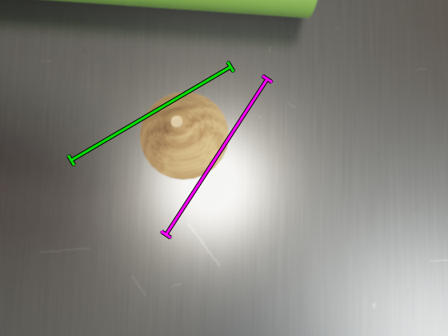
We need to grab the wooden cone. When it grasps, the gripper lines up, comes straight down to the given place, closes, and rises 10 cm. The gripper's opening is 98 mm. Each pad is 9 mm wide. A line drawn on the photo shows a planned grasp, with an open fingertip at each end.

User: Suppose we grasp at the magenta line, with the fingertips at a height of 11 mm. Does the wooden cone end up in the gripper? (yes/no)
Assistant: no
